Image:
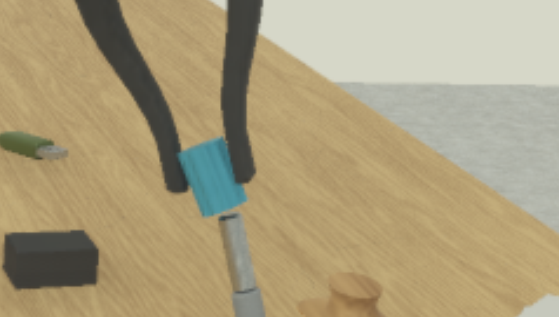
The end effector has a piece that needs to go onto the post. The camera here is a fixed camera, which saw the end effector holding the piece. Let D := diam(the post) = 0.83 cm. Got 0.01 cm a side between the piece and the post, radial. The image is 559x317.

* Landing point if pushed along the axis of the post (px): [226, 215]
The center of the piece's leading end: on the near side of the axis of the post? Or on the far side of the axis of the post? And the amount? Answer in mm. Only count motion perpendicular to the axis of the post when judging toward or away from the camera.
Hard to tell from this view: probably between 10 mm to the near side and 7 mm to the far side. I'd look again from closer, or from another side.
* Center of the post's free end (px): [229, 213]
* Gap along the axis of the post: 2 mm
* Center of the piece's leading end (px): [225, 208]
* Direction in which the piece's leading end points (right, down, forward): [0.34, 0.93, 0.12]
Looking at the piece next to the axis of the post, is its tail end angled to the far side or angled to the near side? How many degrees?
3° to the far side
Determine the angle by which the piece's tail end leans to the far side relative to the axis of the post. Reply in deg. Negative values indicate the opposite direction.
3
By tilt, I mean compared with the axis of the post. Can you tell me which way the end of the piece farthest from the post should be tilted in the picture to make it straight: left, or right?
Right
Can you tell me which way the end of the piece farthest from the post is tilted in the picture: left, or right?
Left
